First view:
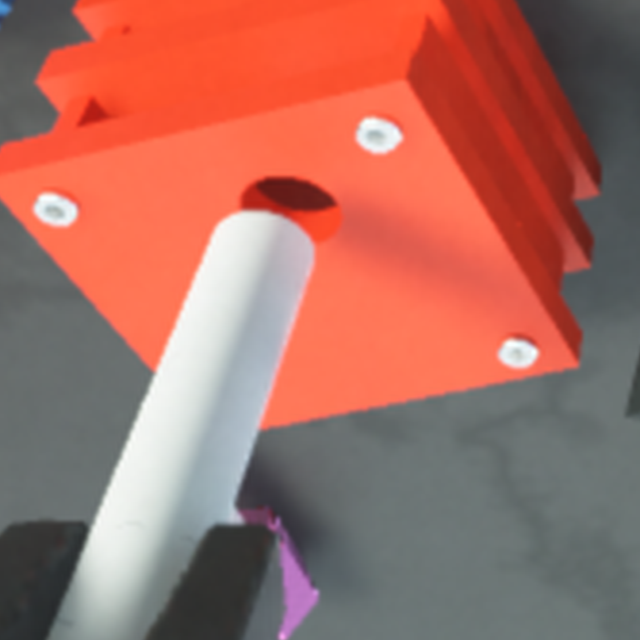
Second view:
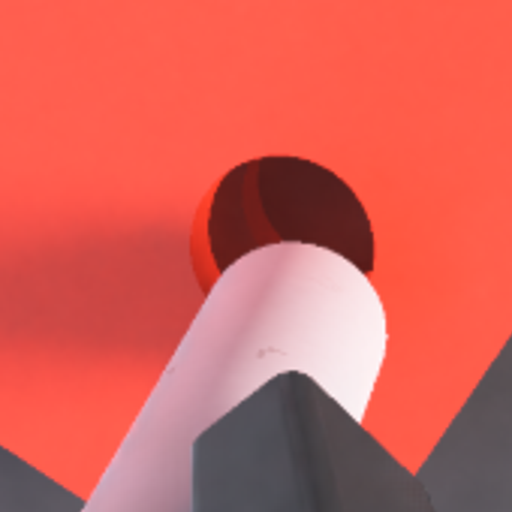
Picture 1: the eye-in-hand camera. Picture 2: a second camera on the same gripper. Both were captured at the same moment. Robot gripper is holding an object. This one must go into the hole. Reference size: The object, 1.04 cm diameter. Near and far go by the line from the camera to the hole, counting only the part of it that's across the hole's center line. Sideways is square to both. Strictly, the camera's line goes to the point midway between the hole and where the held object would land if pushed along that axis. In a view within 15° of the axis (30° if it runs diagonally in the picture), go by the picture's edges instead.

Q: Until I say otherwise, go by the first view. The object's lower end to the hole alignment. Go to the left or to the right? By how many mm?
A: right, 1.4 mm

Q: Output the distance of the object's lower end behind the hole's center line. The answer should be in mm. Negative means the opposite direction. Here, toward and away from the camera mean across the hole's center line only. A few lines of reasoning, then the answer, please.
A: The first view: tip at (266, 243), hole at (290, 211)
The second view: tip at (296, 328), hole at (281, 248)
Let g be the gap along the axis, d the offset away from the first view's camera, and s the offset to the right in the first view
s ≈ -1.4 mm
In the first view it looks 3.9 mm out along the axis: 0.75 g + 0.66 d = 3.9
In the second view it looks 3.6 mm across the axis (right is positive): -0.86 d - 0.52 s = 3.6
Solving: g = 8.1 mm, d = -3.3 mm
So: -3.3

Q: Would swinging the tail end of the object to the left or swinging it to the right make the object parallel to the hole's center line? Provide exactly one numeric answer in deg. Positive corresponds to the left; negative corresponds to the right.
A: -2

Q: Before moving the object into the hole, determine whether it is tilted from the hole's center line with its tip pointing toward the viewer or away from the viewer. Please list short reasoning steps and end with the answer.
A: If it were straight, the object would be seen about 50° from end-on
It's seen about 46° from end-on
Its tail end leans 50 - 46 = 4° toward the viewer, so its tip points away from the viewer
So: away

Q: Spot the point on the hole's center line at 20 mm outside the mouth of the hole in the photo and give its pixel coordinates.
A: (244, 356)

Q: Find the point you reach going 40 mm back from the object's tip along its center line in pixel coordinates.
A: (144, 570)

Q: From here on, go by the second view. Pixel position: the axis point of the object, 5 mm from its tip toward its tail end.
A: (283, 354)

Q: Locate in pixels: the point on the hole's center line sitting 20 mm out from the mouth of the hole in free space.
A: (210, 328)

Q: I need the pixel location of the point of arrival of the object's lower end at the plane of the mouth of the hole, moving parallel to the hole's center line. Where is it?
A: (320, 295)

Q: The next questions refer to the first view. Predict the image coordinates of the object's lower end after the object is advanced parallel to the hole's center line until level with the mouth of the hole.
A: (284, 187)

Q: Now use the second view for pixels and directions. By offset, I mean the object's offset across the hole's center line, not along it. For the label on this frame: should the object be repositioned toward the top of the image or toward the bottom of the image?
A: Top

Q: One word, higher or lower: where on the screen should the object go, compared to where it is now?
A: higher
